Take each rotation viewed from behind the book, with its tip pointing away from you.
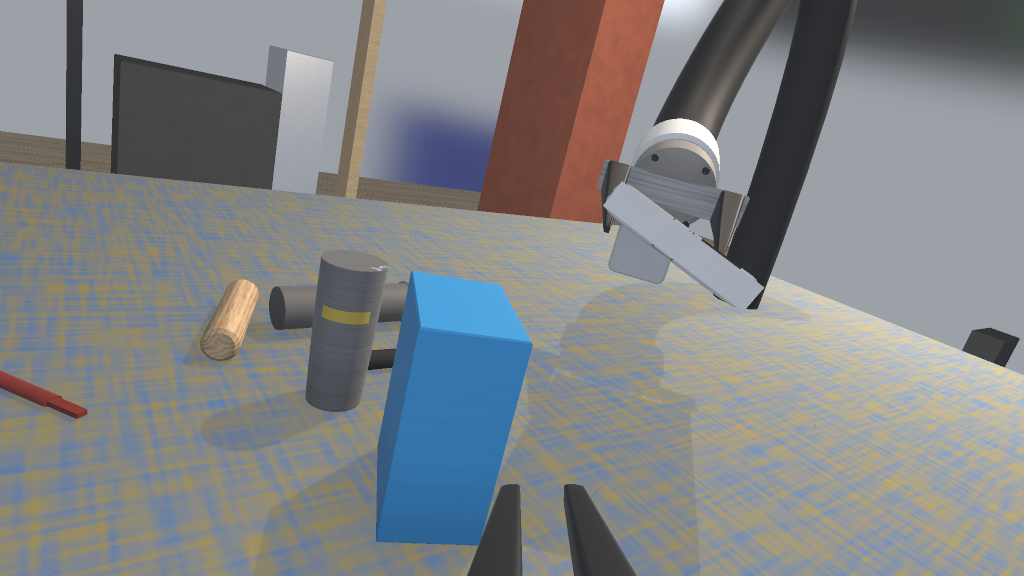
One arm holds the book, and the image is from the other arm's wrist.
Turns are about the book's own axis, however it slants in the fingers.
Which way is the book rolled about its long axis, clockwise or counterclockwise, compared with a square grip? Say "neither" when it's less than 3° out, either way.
counterclockwise
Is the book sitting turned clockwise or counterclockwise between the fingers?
counterclockwise
